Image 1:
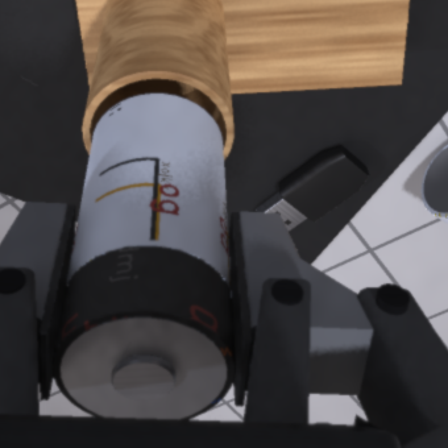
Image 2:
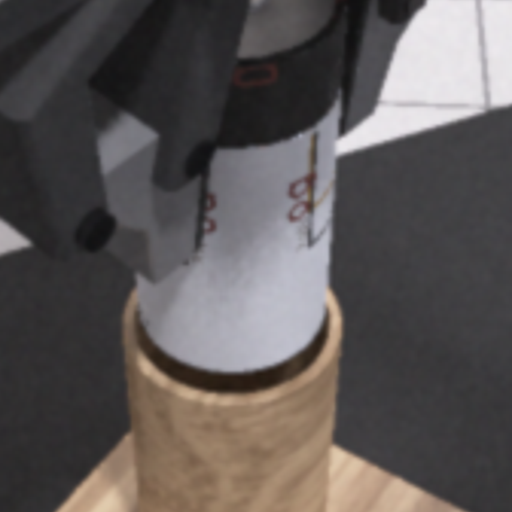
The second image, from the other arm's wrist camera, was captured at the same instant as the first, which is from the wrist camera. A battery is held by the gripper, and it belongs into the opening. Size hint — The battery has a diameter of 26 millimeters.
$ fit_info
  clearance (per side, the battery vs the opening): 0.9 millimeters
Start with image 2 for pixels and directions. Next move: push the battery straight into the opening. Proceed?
Yes. It's lined up and straight, so slide it straight in.
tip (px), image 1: (157, 145)
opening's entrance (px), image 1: (158, 135)
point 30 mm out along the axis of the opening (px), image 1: (152, 247)
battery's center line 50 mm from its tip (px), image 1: (144, 373)
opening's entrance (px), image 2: (232, 319)
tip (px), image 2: (231, 303)
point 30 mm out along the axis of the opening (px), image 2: (231, 155)
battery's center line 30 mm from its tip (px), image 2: (232, 134)
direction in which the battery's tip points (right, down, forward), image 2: [-0.01, 0.64, 0.76]
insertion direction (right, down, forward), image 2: [0.00, 0.64, 0.77]
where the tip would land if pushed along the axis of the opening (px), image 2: (231, 319)
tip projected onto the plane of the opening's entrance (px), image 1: (158, 135)
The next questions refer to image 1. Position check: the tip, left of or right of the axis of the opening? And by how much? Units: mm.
0.0 mm
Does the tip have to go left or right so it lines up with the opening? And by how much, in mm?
0.0 mm
